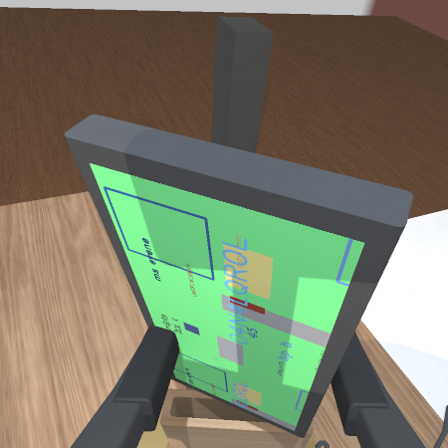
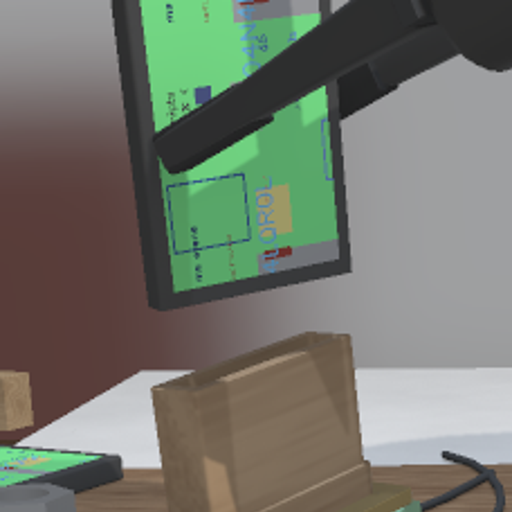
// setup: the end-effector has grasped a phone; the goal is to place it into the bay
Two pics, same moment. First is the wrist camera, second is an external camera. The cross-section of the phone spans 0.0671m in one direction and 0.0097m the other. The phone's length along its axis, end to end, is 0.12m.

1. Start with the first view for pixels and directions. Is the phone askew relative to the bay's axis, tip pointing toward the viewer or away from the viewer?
away
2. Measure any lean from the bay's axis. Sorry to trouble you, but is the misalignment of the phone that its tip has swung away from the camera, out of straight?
Yes
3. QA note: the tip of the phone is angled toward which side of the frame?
Right
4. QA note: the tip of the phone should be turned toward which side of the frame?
Left
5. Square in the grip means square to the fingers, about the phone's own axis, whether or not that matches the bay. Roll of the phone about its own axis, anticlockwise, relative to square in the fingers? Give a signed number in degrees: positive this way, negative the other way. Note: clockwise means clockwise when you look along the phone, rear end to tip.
-23
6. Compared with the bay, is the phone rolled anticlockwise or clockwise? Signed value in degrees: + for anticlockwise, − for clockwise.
-21
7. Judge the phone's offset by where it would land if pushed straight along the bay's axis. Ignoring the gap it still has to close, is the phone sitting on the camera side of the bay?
Yes
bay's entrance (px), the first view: (237, 410)
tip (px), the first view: (237, 397)
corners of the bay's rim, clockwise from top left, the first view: (173, 396), (303, 404), (304, 424), (169, 416)
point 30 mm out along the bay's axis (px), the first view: (237, 384)
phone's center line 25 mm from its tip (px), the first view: (235, 374)
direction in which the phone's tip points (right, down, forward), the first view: [0.01, 0.60, 0.80]
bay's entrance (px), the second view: (254, 359)
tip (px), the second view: (252, 288)
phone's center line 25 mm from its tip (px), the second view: (244, 206)
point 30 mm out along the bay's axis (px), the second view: (243, 263)
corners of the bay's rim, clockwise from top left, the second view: (168, 385), (308, 334), (334, 336), (195, 387)
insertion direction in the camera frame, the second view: [0.07, 0.93, 0.35]
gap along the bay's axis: 22.2 mm
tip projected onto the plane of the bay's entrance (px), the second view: (261, 360)
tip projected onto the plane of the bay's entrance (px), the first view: (237, 415)
